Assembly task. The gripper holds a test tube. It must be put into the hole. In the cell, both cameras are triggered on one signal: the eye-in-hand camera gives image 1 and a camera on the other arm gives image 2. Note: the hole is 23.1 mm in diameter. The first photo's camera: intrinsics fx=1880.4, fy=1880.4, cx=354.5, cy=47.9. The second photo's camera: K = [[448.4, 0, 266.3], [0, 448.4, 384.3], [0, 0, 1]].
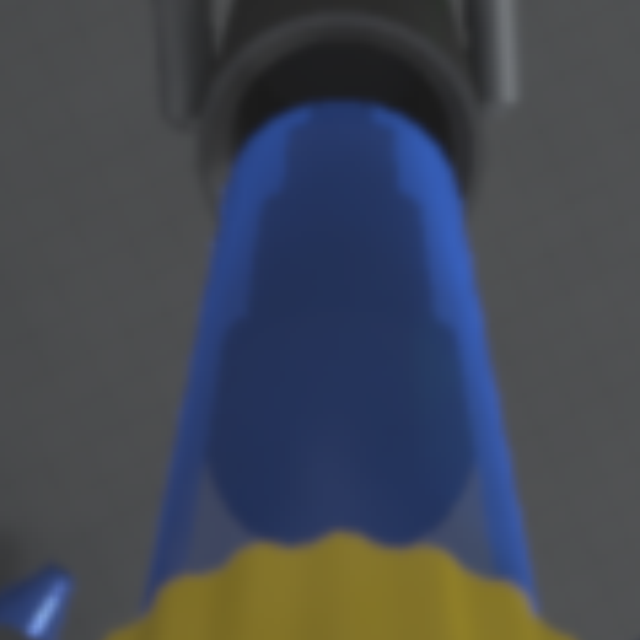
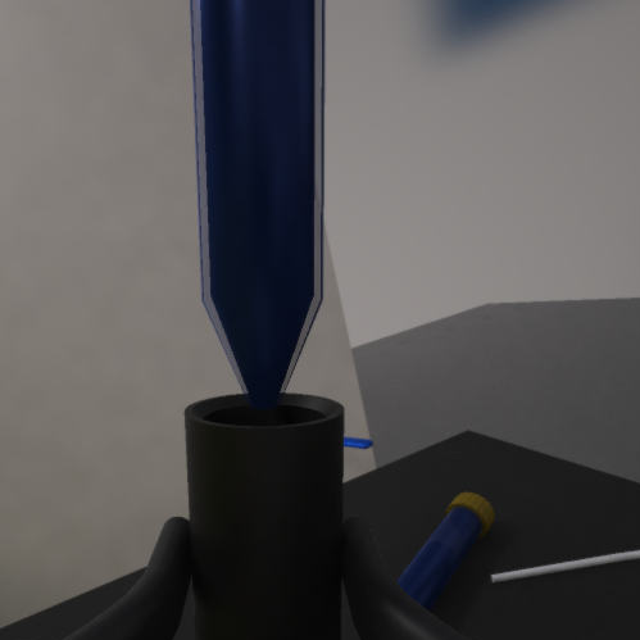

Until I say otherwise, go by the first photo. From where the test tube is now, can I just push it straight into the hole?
Yes. It's lined up and straight, so slide it straight in.
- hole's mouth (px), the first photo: (340, 154)
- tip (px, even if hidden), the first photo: (340, 154)
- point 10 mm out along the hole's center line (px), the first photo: (340, 184)
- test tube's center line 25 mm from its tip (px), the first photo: (340, 236)
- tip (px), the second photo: (264, 406)
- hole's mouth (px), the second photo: (264, 407)
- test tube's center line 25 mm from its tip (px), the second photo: (262, 268)
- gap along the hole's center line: 0 mm
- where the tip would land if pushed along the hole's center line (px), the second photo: (264, 407)
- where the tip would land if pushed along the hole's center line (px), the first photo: (340, 154)
